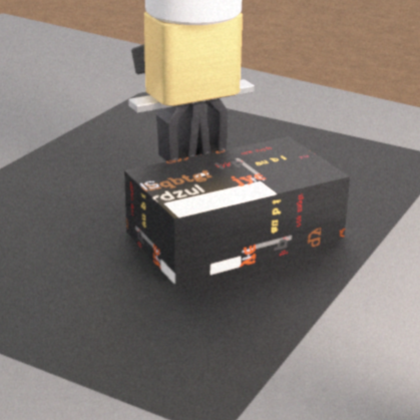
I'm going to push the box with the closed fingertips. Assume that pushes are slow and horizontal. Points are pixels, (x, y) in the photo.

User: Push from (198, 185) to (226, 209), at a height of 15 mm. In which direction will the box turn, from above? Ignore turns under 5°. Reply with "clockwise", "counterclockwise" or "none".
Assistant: none
